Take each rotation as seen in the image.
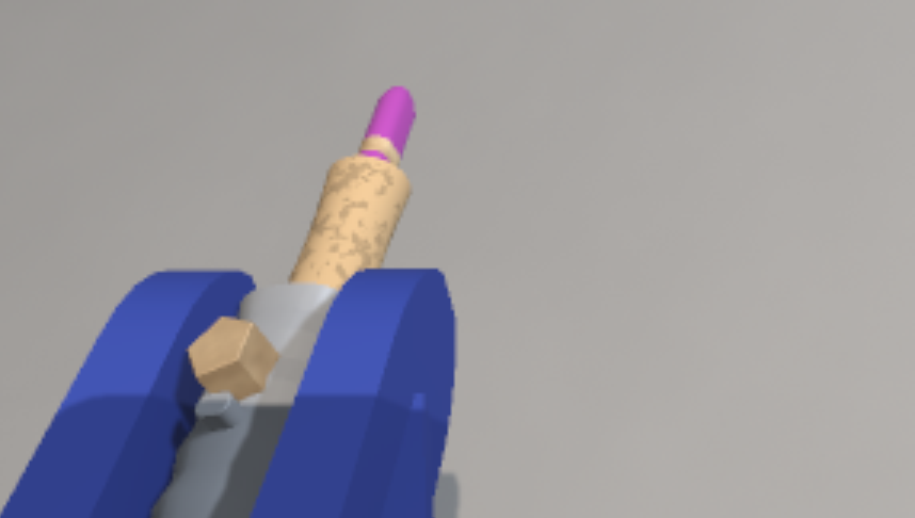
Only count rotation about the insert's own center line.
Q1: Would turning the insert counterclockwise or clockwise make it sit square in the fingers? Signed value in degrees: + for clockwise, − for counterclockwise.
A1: 13
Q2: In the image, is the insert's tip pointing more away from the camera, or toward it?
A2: away
